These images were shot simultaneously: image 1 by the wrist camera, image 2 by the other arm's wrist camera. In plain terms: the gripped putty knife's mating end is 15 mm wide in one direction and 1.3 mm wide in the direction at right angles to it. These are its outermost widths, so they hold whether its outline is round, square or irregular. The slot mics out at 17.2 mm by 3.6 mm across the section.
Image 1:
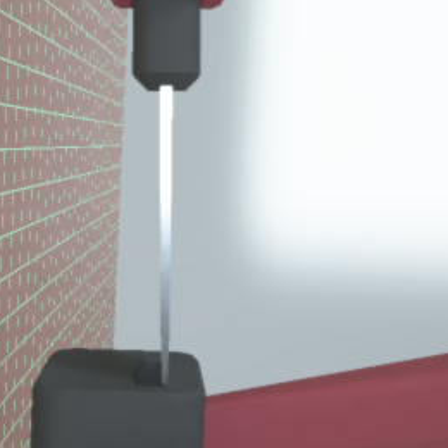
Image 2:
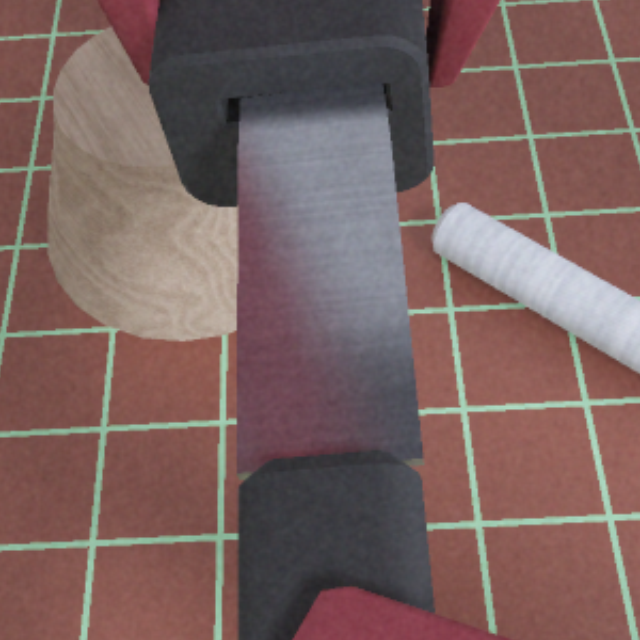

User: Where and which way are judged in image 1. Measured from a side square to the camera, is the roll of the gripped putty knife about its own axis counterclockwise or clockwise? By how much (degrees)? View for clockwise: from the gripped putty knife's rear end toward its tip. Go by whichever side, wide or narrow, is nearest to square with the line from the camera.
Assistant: 0 degrees
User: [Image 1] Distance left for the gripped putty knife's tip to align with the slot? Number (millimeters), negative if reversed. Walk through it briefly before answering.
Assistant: Tip at [164, 370], slot at [148, 371]
Gap along the axis ≈ 0.4 mm
Pushed straight in, it lands at [164, 373]
Its miss has a component of 16.1 px right
Scale that way ≈ 6.76 px/mm
Offset = 16.1 / 6.76 = 2.4 mm
Final answer: 2.4
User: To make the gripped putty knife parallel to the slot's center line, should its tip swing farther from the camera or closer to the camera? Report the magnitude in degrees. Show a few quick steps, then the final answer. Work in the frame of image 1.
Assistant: Tip at [164, 370]
50 mm back along its center line: [166, 30]
If it were straight, that would be at [175, 32]
The difference has a component of 1.9 px closer to the camera
At about 1.07 px/mm, that's 1.9 / 1.07 = 1.8 mm
Its rear end leans asin(1.8 / 50) = 2° that way, so its tip points farther from the camera
Final answer: 2 degrees closer
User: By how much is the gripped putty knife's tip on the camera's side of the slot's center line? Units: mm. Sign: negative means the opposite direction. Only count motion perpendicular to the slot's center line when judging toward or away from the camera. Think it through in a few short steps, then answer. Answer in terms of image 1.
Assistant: Image 1: tip at [164, 370], slot at [148, 371]
Image 2: tip at [311, 92], slot at [304, 106]
Let g be the gap along the axis, d the offset away from image 1's camera, and s the offset to the right in image 1
s ≈ 2.4 mm
In image 1 it looks 0.2 mm out along the axis: 0.97 g + 0.22 d = 0.2
In image 2 it looks 0.8 mm across the axis (right is positive): -0.99 d - 0.13 s = 0.8
Solving: g = 0.5 mm, d = -1.1 mm
Final answer: 1.1
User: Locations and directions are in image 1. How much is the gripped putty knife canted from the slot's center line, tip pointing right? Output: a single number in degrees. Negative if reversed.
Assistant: 1
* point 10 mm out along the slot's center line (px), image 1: [150, 303]
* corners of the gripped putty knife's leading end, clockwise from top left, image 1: [162, 358], [167, 358], [167, 384], [162, 384]
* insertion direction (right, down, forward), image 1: [-0.03, 1.00, -0.02]
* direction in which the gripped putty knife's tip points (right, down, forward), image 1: [0.00, 1.00, 0.02]
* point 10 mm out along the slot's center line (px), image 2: [303, 180]
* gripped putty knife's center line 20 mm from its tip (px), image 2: [319, 252]
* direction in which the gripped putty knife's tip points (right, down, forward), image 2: [-0.03, -0.82, 0.57]
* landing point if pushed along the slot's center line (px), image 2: [311, 89]
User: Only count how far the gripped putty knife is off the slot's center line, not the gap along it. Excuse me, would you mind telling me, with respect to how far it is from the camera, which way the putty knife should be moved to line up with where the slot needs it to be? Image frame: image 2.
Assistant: Farther from the camera
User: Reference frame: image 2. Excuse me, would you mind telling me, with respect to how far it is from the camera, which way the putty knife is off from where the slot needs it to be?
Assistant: Too near the camera
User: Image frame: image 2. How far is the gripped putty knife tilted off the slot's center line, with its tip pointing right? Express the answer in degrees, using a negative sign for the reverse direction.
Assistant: -2
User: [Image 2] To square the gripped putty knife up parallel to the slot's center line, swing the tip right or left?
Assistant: right
